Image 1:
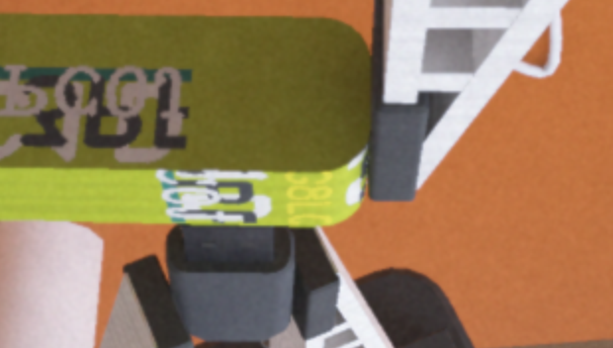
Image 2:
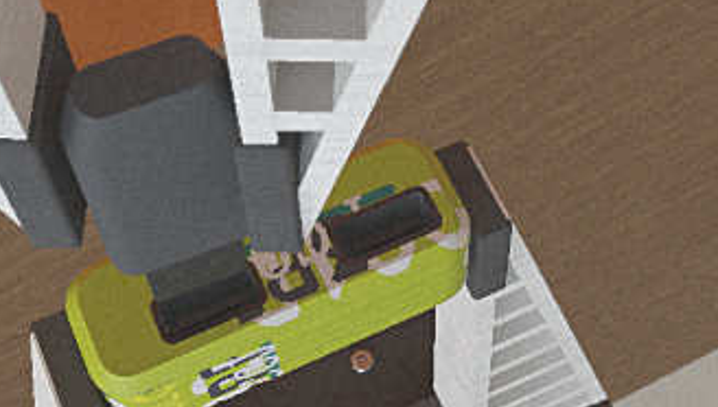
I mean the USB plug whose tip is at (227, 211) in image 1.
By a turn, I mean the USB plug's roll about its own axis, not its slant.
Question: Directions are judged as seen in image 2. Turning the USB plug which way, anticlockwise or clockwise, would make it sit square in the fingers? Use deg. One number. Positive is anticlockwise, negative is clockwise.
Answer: -24
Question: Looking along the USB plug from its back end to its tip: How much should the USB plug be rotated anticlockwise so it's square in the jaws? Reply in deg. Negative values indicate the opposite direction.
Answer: -24
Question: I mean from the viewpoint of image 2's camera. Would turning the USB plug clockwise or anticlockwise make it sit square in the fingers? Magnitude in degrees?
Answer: clockwise, 24°
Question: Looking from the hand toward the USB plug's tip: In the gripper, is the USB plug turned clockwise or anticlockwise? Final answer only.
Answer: anticlockwise
